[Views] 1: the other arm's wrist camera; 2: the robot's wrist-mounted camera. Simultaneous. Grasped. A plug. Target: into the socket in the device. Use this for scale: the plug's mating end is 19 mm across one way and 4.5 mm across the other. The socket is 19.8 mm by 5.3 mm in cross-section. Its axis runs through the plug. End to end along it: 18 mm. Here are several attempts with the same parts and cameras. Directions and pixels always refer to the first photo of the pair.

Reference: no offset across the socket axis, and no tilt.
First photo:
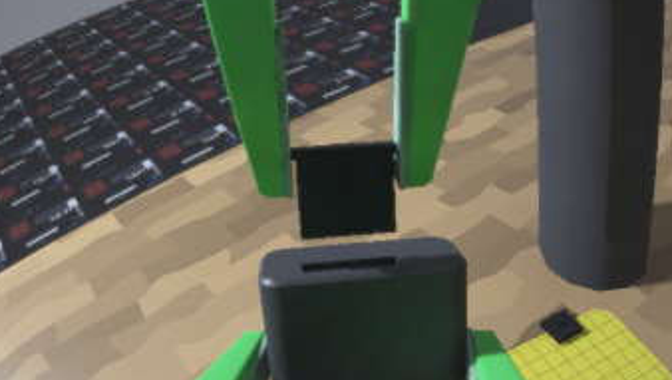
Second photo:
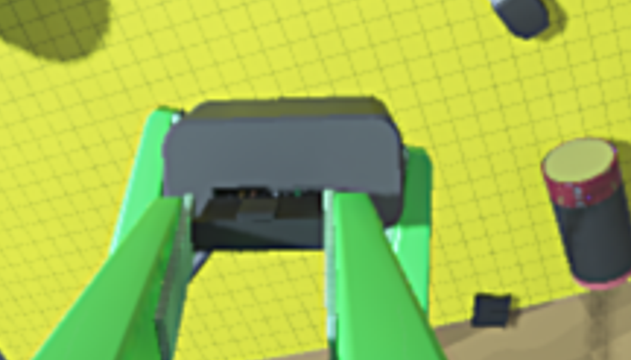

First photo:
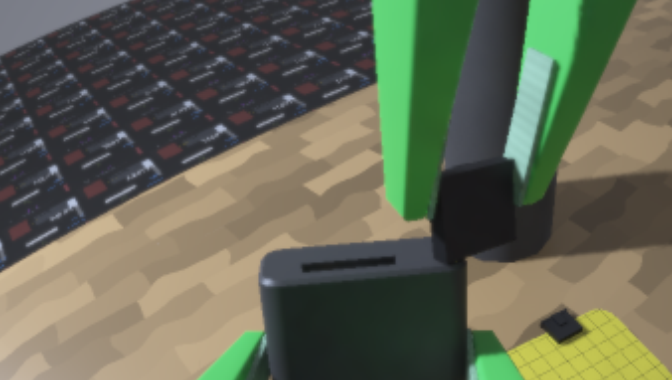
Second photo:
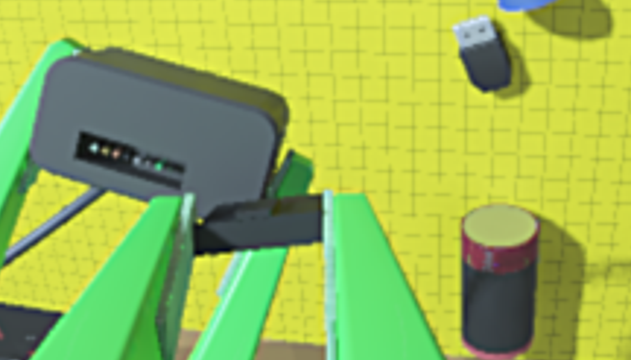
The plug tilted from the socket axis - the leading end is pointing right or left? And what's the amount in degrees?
right, 5°
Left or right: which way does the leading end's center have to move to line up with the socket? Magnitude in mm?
left, 26.2 mm
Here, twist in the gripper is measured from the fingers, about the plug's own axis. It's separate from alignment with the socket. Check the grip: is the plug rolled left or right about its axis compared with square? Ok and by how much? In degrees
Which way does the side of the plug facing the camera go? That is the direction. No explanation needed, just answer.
right, 6°
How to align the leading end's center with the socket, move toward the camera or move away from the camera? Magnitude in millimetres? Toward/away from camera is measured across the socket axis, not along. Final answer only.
toward, 3.5 mm
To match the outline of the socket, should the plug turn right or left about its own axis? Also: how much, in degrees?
left, 24°

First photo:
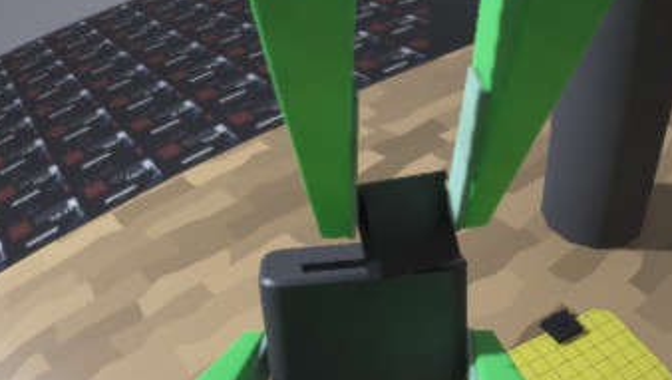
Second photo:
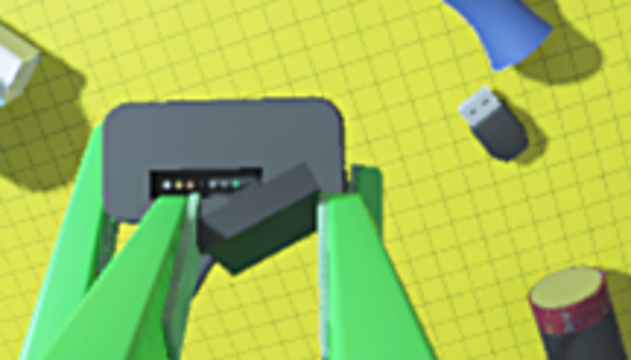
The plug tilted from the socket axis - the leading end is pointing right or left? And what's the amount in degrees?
right, 10°
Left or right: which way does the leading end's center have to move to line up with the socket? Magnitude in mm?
left, 13.2 mm
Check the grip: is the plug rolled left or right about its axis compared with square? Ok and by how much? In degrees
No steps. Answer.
right, 26°
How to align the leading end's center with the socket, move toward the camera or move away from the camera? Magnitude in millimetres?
away, 8.4 mm
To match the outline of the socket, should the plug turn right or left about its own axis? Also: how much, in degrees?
left, 27°

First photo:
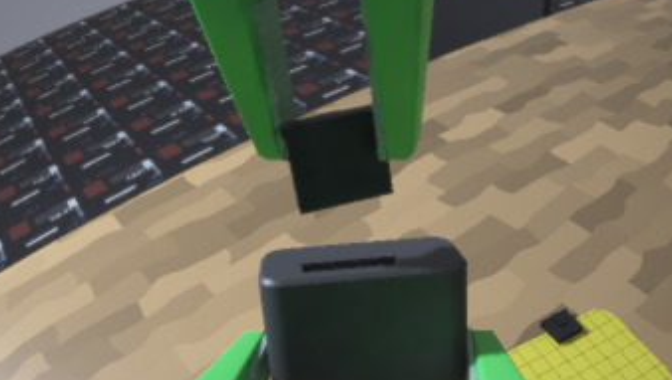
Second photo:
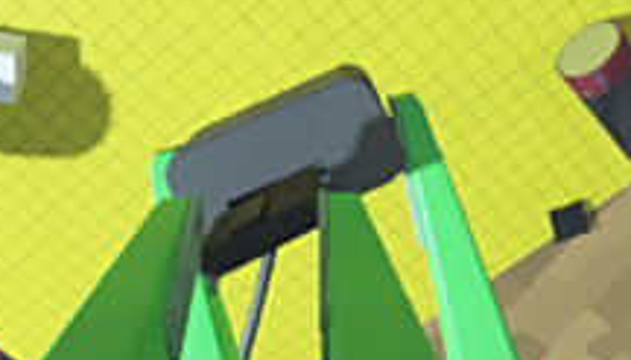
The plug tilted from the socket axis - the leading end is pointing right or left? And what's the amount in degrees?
right, 7°
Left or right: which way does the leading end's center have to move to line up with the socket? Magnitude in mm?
right, 0.1 mm
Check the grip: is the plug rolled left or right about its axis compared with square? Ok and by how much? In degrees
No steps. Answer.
right, 29°
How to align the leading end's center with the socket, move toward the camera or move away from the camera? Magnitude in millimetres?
toward, 1.9 mm
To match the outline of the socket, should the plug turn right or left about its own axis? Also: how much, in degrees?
left, 6°
